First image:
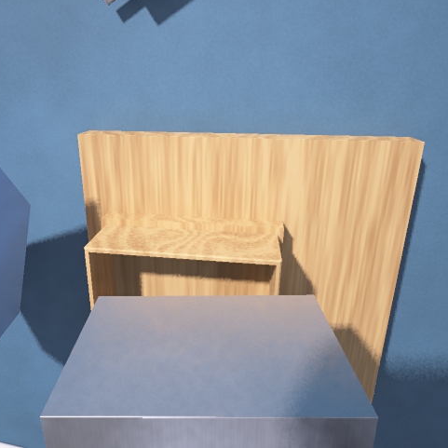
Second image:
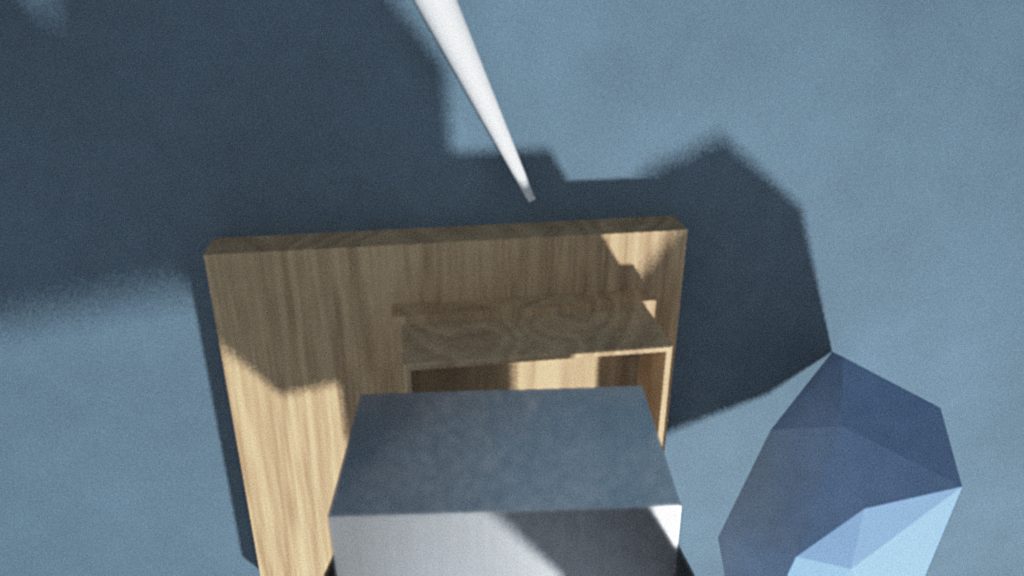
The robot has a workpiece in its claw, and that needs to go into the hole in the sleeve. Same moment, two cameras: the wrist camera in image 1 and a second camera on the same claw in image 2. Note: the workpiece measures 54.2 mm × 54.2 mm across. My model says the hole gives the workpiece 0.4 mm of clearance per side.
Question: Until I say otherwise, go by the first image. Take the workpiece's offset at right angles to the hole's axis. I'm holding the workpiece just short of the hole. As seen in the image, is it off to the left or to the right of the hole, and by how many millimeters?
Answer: To the right, 10.0 mm
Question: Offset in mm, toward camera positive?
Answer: -0.8 mm
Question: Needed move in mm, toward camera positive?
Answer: 0.8 mm
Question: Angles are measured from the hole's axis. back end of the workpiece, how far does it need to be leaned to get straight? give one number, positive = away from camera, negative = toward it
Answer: +1.7°
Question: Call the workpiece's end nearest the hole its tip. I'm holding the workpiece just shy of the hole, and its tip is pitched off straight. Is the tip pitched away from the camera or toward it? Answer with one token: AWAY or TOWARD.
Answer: AWAY
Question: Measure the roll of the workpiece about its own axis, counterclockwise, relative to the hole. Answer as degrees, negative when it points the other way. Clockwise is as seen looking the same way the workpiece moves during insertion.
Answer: 1.2
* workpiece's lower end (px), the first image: (206,381)
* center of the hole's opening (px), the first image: (180,337)
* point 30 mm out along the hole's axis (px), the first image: (156,425)
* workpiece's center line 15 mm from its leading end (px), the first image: (207,432)
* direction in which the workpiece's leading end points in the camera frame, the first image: [0.02, -0.30, 0.95]
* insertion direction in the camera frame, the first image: [0.15, -0.31, 0.94]
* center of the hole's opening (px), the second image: (539,466)
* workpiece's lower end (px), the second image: (504,500)
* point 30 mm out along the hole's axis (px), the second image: (567,563)
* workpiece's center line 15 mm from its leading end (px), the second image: (506,553)
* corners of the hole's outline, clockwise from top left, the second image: (410,370), (666,351), (647,546), (422,571)
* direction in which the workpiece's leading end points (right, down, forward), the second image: [-0.03, -0.43, 0.90]
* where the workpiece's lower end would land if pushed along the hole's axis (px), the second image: (496,461)
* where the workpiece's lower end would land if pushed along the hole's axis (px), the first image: (211,347)
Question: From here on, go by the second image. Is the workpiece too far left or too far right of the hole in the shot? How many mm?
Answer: Left, 9.0 mm
